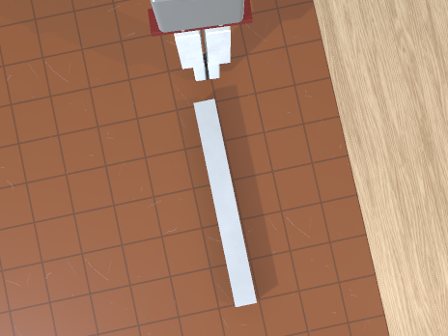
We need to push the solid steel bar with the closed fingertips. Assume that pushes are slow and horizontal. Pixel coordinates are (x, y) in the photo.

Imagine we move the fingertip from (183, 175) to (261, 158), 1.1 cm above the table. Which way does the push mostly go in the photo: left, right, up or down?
right

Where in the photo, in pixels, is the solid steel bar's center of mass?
(224, 202)

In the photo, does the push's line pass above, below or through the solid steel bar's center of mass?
Above it

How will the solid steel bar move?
It slides, and turns clockwise by about 35° (seen from above).
